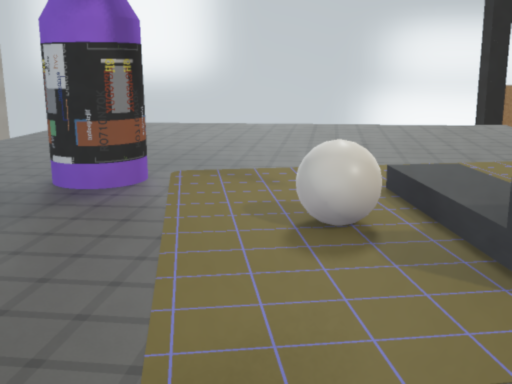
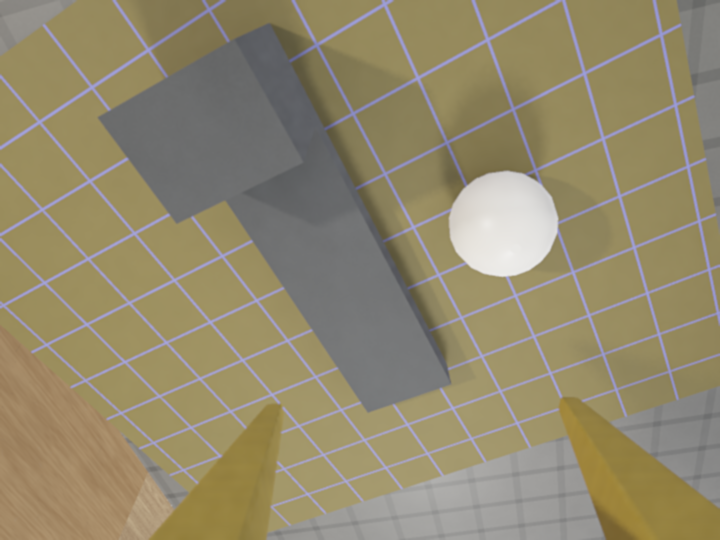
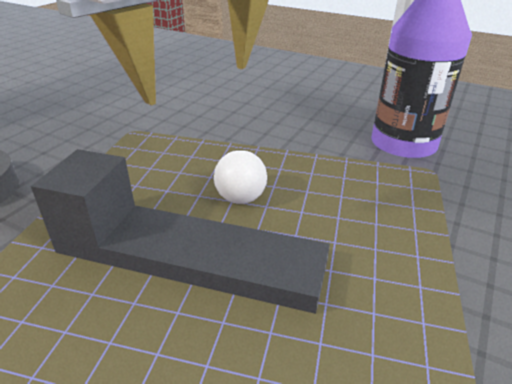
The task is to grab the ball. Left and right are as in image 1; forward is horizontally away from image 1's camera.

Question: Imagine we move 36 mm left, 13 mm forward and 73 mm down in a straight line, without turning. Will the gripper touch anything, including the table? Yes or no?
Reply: No
